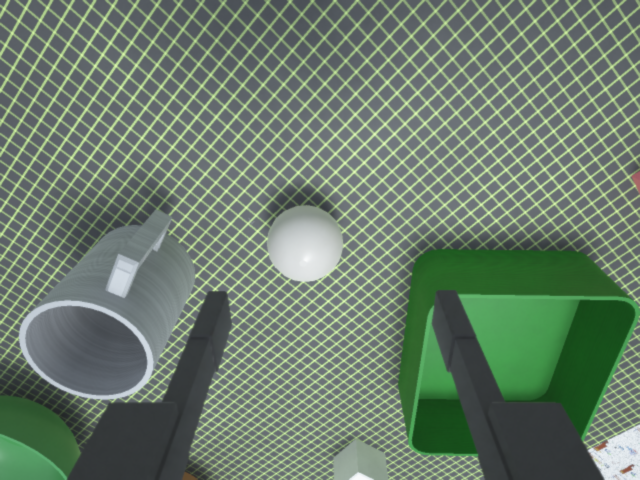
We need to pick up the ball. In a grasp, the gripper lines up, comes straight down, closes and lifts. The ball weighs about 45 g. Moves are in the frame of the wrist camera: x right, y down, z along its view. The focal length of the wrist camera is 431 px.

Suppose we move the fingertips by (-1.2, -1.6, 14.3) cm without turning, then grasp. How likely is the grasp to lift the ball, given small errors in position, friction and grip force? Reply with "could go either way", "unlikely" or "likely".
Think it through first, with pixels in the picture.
Open fingertips: (256, 252) and (361, 251)
Their height above the table: 3.1 cm
Way in: clear.
The fingers overlap it by 2.1 cm from their tips.
Width at the pads: 5.0 cm
Once gripped, the pads press on it about 10° from head-on.
Weight: about 45 g
Center of mass: (305, 243), 0.4 cm horizontally from the middle of where it's gripped
The pads can hold that.
Answer: likely
